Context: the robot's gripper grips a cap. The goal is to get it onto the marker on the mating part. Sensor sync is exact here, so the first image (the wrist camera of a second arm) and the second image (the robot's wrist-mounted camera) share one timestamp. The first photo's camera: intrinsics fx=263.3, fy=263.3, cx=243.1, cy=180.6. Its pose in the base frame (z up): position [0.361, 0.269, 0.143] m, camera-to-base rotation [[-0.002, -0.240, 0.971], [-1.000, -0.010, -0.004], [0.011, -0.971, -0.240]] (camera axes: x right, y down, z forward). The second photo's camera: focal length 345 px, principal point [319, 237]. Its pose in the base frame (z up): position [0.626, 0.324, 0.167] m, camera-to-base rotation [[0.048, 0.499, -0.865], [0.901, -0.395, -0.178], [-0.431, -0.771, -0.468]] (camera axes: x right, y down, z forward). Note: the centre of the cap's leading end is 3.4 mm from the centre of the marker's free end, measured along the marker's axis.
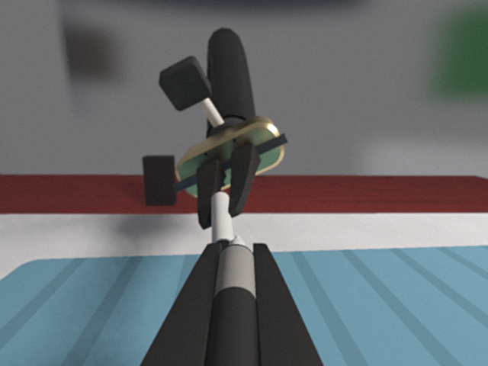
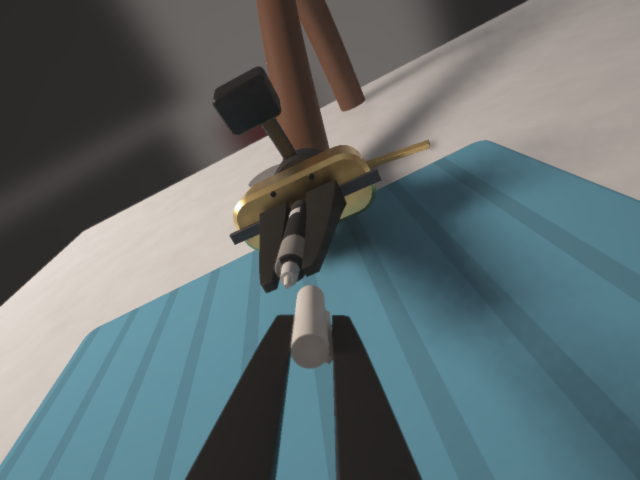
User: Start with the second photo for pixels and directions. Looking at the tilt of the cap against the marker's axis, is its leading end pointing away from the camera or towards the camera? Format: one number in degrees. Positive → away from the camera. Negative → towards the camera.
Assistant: 10.7

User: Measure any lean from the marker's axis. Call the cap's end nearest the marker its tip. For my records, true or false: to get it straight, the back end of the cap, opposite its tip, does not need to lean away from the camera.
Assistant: False

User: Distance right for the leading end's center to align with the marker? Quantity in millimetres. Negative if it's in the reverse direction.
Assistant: -11.7

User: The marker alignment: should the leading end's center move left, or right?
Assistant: Left

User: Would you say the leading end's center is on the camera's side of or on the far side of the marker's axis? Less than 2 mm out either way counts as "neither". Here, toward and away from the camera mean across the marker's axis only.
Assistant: Far side

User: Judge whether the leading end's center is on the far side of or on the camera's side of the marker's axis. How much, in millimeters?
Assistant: 2.6 mm to the far side

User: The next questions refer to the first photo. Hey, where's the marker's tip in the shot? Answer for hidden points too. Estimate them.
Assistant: [237, 237]

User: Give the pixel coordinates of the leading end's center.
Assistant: [222, 246]

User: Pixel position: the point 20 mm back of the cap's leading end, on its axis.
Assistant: [221, 224]

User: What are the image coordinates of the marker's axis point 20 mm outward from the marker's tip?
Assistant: [238, 219]

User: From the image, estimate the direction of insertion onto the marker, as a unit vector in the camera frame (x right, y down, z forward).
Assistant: [0.00, 0.38, -0.93]

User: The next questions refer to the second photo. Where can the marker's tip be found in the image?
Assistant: [287, 286]

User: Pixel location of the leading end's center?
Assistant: [310, 297]

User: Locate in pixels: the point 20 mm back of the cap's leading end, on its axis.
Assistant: [310, 316]

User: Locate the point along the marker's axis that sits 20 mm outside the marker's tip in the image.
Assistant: [282, 310]

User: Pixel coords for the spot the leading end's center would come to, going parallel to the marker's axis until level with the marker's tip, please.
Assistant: [310, 294]

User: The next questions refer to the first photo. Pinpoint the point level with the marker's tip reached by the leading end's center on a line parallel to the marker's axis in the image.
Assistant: [222, 250]
